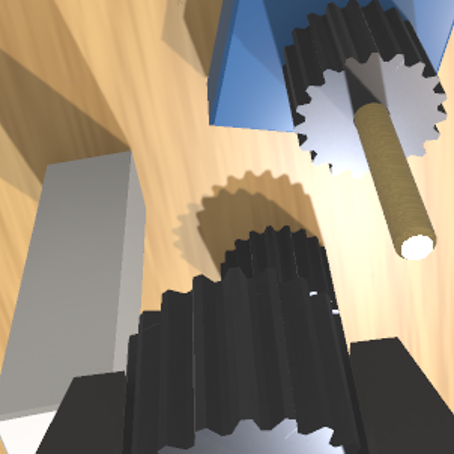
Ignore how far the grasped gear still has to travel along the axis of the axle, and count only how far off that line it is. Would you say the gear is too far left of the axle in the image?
Yes

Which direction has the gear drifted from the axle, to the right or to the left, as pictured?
It has drifted to the left.

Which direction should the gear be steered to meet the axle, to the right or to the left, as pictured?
It should be steered to the right.
